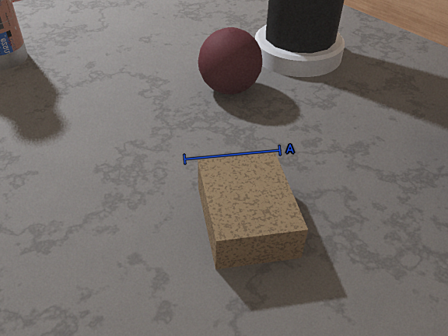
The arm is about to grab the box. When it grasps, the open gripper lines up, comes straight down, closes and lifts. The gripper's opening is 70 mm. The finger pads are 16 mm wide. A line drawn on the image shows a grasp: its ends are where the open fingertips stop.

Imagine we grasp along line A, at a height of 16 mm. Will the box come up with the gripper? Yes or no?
No
